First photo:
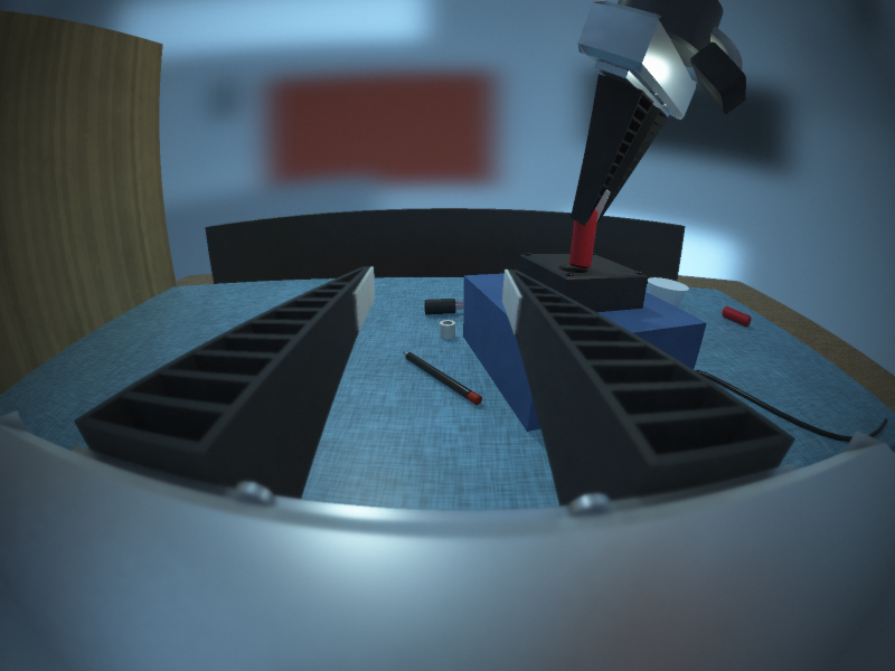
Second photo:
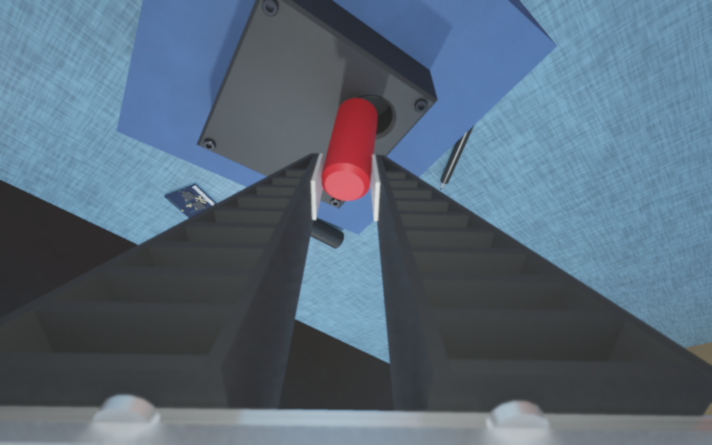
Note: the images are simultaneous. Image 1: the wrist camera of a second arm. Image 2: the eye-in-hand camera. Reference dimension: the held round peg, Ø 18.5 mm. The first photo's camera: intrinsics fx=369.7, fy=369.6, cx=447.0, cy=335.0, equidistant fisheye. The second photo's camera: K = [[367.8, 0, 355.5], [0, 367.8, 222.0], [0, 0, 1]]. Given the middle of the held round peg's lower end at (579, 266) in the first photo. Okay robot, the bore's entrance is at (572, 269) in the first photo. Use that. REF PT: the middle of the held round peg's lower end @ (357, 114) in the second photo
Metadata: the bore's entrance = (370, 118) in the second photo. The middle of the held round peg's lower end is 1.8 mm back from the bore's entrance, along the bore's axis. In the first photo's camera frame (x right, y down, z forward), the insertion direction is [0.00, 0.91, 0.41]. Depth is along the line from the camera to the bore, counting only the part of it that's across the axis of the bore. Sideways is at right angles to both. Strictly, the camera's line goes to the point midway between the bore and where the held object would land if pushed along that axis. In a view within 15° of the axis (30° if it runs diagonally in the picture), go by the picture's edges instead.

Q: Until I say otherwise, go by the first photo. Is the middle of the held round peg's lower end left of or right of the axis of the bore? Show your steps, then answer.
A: Tip at (579, 266), bore at (572, 269)
Gap along the axis ≈ 1.8 mm
Pushed straight in, it lands at (579, 268)
Its miss has a component of 6.4 px right
Scale that way ≈ 1.21 px/mm
Offset = 6.4 / 1.21 = 5.3 mm
Final answer: right
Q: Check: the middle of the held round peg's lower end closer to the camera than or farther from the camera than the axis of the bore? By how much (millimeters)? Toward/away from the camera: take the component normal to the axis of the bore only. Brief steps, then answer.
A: The first photo: tip at (579, 266), bore at (572, 269)
The second photo: tip at (357, 114), bore at (370, 118)
Let g be the gap along the axis, d the offset away from the first photo's camera, and s the offset to the right in the first photo
s ≈ 5.3 mm
In the first photo it looks 2.7 mm out along the axis: 0.98 g + 0.22 d = 2.7
In the second photo it looks -5.6 mm across the axis (right is positive): -0.94 d - 0.34 s = -5.6
Solving: g = 1.8 mm, d = 4.0 mm
Final answer: farther, 4.0 mm
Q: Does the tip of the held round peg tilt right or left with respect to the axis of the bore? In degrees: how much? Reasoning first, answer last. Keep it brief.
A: Tip at (579, 266)
30 mm back along its center line: (584, 230)
If it were straight, that would be at (582, 230)
The difference has a component of 1.7 px right
At about 1.22 px/mm, that's 1.7 / 1.22 = 1.4 mm
Its tail end leans asin(1.4 / 30) = 3° that way, so its tip points left
Final answer: left, 3°
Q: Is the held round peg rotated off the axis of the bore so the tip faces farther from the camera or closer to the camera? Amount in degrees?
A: closer, 5°
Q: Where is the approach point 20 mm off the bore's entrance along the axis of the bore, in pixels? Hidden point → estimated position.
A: (575, 244)
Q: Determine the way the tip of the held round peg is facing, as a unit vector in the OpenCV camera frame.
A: [-0.07, 0.93, 0.35]
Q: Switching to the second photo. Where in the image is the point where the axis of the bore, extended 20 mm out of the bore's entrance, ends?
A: (370, 145)
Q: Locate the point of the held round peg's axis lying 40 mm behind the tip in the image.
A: (347, 171)
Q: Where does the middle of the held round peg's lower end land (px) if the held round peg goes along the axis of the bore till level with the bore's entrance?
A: (357, 112)
